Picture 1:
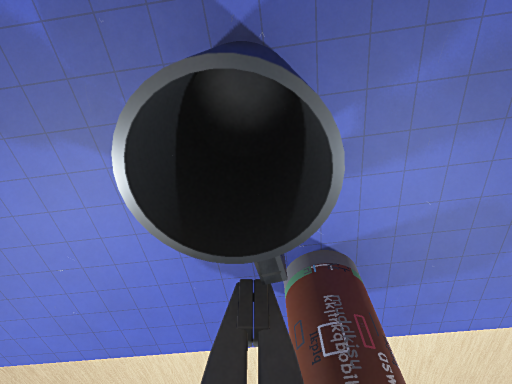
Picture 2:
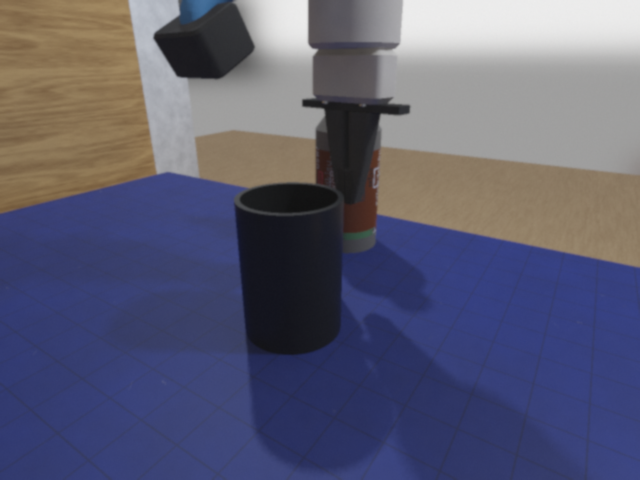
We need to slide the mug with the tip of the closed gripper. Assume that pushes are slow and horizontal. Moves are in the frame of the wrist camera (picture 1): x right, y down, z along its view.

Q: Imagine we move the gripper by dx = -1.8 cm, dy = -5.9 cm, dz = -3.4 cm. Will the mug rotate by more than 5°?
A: Yes.
